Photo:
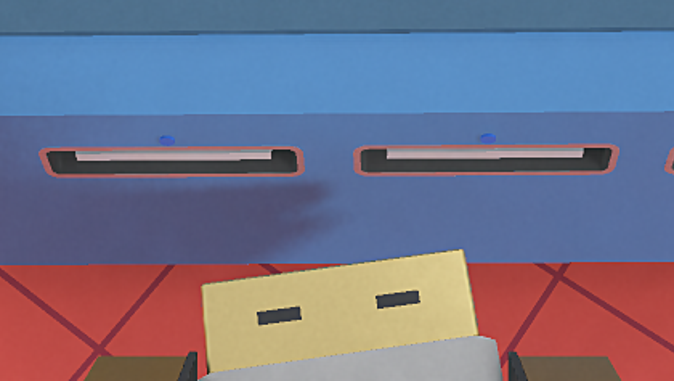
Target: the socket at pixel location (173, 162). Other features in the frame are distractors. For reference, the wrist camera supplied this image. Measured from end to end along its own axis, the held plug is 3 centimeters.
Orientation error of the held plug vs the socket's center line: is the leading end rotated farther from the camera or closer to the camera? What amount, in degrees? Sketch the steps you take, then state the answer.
Leading end at (333, 271)
10 mm back along its center line: (344, 353)
If it were straight, that would be at (332, 350)
The difference has a component of 4.4 px farther from the camera
At about 3.16 px/mm, that's 4.4 / 3.16 = 1.4 mm
Its tail end leans asin(1.4 / 10) = 8° that way, so its leading end points closer to the camera
=> closer, 8 degrees
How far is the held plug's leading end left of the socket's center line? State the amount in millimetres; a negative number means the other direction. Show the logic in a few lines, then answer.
Leading end at (333, 271), socket at (173, 162)
Gap along the axis ≈ 16.9 mm
Pushed straight in, it lands at (334, 151)
Its miss has a component of 161.0 px right
Scale that way ≈ 7.47 px/mm
Offset = 161.0 / 7.47 = 21.6 mm
=> -21.6
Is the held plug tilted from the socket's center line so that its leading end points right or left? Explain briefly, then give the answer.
Leading end at (333, 271)
10 mm back along its center line: (344, 353)
If it were straight, that would be at (332, 350)
The difference has a component of 12.6 px right
At about 8.26 px/mm, that's 12.6 / 8.26 = 1.5 mm
Its tail end leans asin(1.5 / 10) = 9° that way, so its leading end points left
=> left
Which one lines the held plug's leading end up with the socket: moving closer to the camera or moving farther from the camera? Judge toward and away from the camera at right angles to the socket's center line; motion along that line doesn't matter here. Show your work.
Leading end at (333, 271), socket at (173, 162)
Gap along the axis ≈ 16.9 mm
Pushed straight in, it lands at (334, 151)
Its miss has a component of 17.3 px closer to the camera
Scale that way ≈ 3.65 px/mm
Offset = 17.3 / 3.65 = 4.7 mm
=> farther
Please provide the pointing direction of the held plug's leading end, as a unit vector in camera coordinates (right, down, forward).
[-0.14, -0.85, 0.50]
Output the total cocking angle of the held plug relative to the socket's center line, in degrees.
12 degrees
